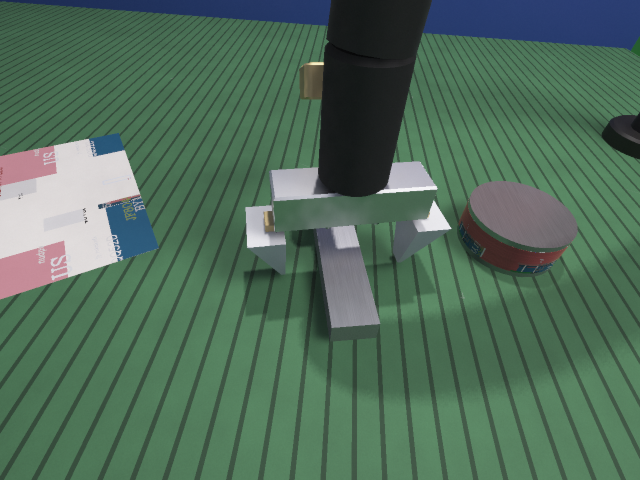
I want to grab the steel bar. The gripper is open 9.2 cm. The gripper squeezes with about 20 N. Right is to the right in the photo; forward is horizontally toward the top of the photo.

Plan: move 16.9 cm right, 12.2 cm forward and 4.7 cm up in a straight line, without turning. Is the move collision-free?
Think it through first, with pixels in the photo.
Path of the gripper's tip: (341, 262) to (513, 142)
Height above the table: 0.4 cm to 5.1 cm
After 3.3 cm, a finger hits the steel bar at (319, 247).
Answer: No
